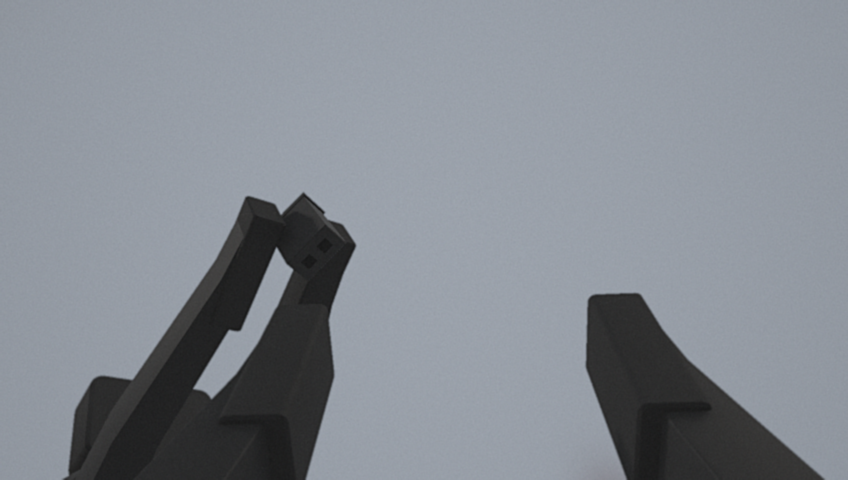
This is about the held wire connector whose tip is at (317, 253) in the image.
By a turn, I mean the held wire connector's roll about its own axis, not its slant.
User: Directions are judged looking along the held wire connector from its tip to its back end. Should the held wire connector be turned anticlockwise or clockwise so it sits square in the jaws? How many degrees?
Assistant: 24° anticlockwise
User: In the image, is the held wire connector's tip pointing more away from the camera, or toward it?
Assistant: toward
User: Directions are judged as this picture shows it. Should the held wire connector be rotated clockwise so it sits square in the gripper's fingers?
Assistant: no
